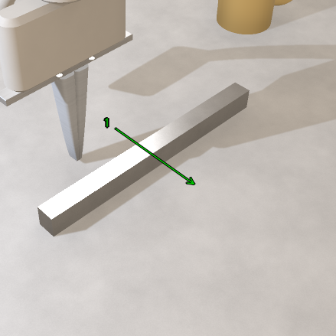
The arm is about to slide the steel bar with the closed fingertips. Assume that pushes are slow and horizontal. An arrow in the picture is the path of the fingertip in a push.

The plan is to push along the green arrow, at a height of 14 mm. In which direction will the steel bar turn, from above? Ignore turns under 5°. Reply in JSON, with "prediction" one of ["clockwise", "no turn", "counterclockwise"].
{"prediction": "counterclockwise"}
